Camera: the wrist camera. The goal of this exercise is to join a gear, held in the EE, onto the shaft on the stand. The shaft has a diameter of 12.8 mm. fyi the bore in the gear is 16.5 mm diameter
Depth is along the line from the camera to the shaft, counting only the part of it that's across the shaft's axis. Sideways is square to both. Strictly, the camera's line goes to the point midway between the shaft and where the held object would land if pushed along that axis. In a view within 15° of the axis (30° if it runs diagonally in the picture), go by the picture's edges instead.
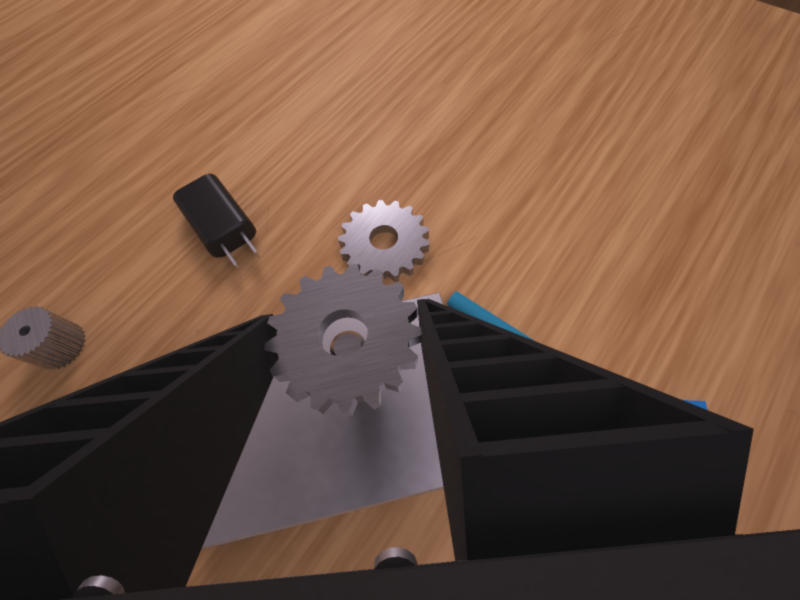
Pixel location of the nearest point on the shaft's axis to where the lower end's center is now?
[346, 344]
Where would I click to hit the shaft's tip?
[347, 346]
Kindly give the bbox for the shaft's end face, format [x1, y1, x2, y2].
[333, 333, 361, 359]
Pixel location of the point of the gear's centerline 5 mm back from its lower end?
[343, 334]
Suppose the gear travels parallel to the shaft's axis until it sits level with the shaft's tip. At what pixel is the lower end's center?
[347, 341]
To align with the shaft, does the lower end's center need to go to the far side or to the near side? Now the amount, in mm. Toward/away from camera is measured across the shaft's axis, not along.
near side, 1.5 mm
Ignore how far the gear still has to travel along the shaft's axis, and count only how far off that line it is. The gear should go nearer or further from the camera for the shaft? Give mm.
Nearer, 1.5 mm.
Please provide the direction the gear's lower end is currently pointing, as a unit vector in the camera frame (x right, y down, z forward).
[0.05, 0.42, 0.90]
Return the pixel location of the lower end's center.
[346, 339]
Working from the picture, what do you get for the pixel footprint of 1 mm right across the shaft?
2.9
